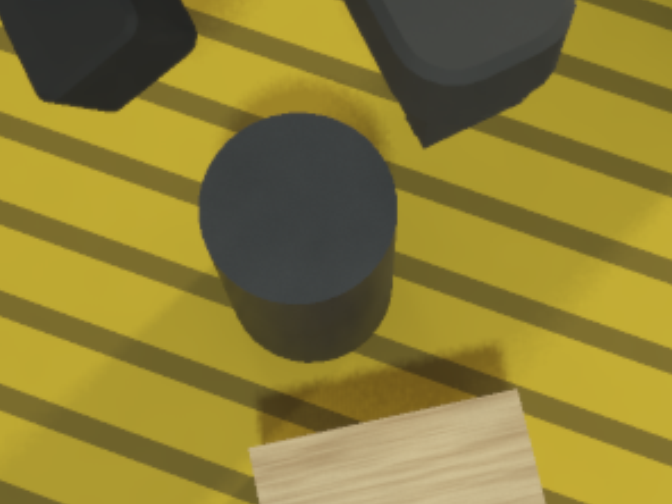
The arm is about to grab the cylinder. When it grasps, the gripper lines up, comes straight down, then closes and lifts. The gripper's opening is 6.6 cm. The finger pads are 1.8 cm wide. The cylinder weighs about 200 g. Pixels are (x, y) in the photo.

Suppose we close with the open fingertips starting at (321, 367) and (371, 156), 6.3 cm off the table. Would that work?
Yes
